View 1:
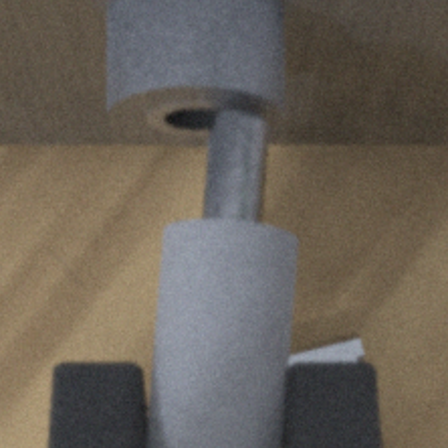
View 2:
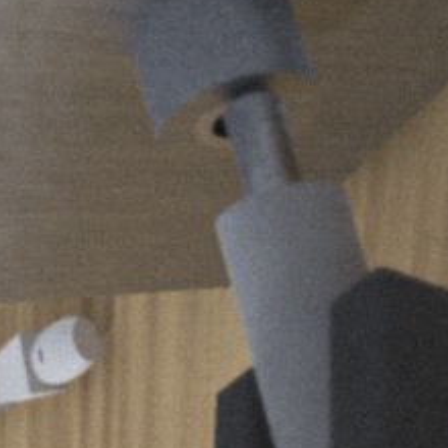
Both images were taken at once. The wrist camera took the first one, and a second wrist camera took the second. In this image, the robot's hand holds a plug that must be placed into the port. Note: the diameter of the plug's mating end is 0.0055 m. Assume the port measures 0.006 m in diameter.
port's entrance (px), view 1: (195,119)
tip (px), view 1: (240,116)
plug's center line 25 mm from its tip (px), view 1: (218,391)
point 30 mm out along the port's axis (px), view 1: (195,445)
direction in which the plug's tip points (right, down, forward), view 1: [0.08, -1.00, 0.04]
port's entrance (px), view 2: (240,121)
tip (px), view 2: (249,99)
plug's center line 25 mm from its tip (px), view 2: (321,355)
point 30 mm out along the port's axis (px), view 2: (338,411)
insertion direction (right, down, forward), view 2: [-0.31, -0.93, 0.19]
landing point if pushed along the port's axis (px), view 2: (248,96)
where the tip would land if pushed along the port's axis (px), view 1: (240,113)

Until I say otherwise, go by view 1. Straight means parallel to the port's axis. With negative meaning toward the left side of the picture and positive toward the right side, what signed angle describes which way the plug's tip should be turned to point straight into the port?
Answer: -5°

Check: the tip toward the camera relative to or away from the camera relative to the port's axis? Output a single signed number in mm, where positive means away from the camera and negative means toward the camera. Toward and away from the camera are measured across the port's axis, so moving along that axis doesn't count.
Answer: -1.6

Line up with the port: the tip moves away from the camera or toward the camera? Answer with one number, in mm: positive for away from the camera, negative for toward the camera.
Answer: 1.6

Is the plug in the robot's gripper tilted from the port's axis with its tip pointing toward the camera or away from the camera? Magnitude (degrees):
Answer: 0°
